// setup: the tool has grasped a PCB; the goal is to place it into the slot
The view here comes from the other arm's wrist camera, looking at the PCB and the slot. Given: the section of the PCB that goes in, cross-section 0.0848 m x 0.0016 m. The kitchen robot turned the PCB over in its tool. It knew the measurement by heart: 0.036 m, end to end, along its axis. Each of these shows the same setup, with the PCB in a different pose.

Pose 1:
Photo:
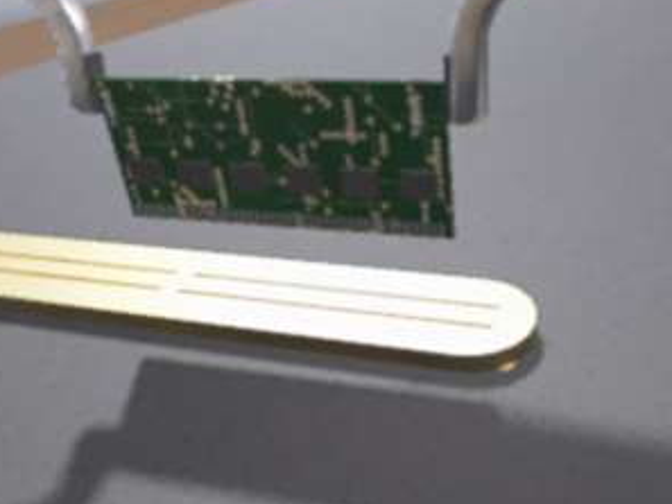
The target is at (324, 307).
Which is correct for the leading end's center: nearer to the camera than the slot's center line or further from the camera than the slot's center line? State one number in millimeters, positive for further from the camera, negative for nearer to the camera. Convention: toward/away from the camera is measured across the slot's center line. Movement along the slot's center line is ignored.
6.5

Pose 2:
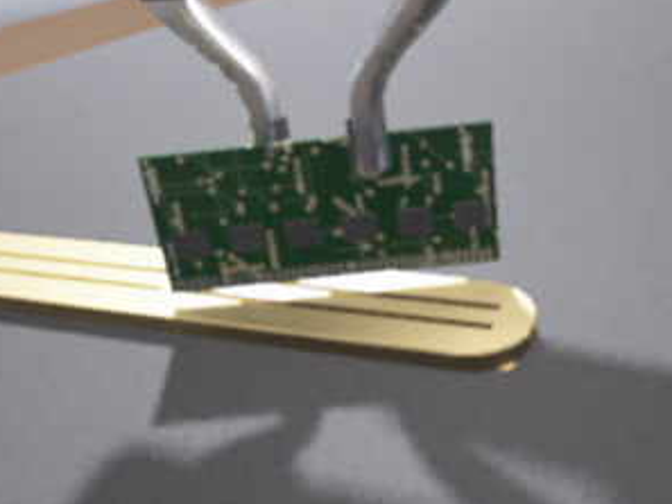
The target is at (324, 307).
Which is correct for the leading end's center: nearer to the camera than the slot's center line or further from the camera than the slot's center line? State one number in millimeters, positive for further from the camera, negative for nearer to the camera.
8.4
